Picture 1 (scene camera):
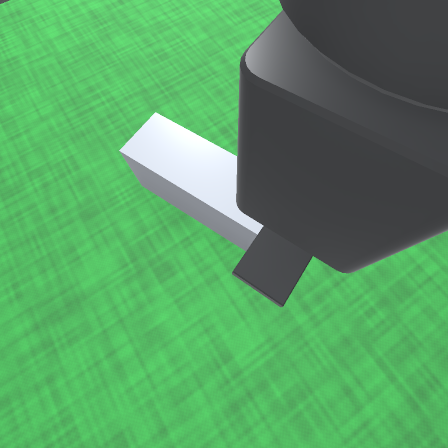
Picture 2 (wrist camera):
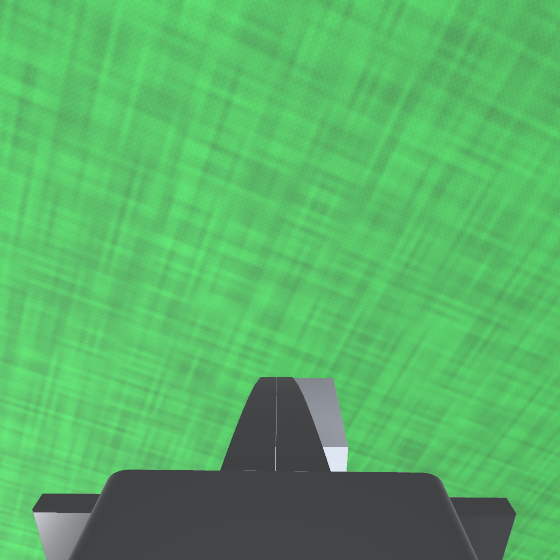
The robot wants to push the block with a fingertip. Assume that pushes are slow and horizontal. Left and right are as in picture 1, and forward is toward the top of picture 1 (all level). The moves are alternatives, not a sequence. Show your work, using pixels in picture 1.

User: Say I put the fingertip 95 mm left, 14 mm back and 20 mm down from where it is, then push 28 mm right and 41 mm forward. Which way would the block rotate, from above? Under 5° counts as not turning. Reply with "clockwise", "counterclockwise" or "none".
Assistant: Center of mass: (205, 185)
Path: (163, 249) to (202, 197)
The line of the push goes through the center of mass.
That leaves almost no lever to turn it.
Answer: none

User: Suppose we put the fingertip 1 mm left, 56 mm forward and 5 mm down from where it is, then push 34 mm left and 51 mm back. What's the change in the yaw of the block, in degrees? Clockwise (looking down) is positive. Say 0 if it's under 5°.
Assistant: Center of mass: (205, 185)
Path: (290, 153) to (246, 216)
Looking along the push, its line passes 40 mm left of the center of mass.
Pushing on the left turns it clockwise.
Answer: 30

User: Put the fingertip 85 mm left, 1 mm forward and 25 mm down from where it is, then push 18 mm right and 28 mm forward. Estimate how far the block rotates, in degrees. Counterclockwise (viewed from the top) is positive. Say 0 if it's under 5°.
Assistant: Center of mass: (205, 185)
Path: (179, 231) to (204, 198)
The line of the push goes through the center of mass.
That leaves almost no lever to turn it.
Answer: 0

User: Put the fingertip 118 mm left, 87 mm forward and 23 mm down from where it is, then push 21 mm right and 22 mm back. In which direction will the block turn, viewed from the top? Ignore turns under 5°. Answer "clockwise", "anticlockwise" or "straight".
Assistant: Center of mass: (205, 185)
Path: (148, 138) to (170, 160)
The line of the push goes through the center of mass.
That leaves almost no lever to turn it.
Answer: straight
